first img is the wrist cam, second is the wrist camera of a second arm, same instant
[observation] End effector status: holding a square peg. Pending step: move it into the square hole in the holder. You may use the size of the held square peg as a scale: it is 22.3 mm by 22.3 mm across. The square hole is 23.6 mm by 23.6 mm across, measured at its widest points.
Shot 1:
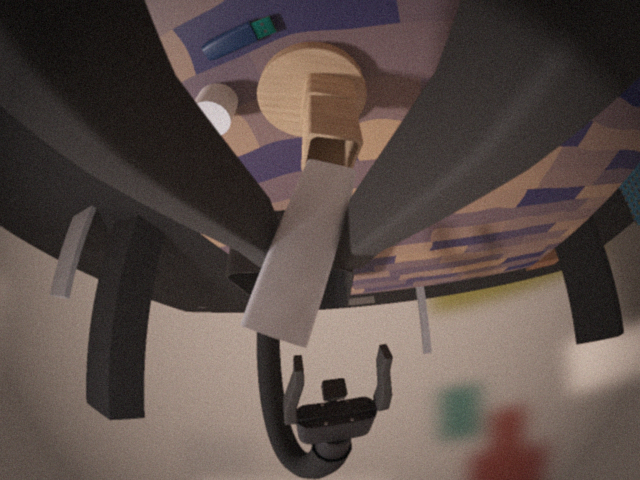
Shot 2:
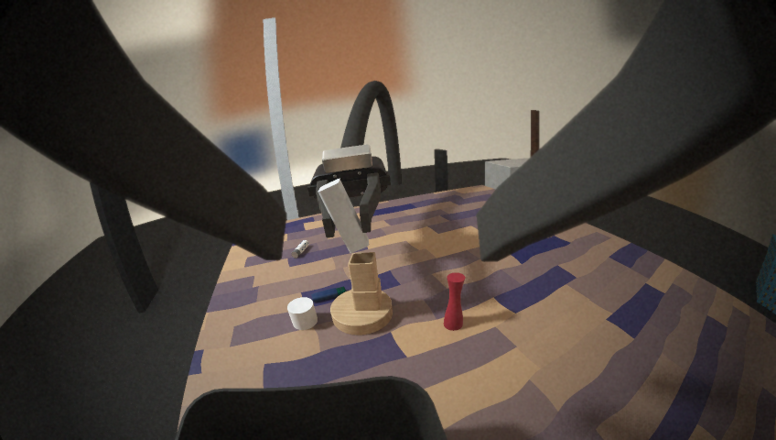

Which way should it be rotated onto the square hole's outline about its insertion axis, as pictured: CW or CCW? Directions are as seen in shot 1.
CW
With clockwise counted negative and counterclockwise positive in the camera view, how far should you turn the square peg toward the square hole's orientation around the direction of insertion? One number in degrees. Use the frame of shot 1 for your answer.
-10°
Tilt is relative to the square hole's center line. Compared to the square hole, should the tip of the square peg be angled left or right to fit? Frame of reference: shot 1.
Left.
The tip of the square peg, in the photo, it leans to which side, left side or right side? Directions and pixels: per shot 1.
right
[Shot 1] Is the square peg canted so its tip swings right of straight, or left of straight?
Right
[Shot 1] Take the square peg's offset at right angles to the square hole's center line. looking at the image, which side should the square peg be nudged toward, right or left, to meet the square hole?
right
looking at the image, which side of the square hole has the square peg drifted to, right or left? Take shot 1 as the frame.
left
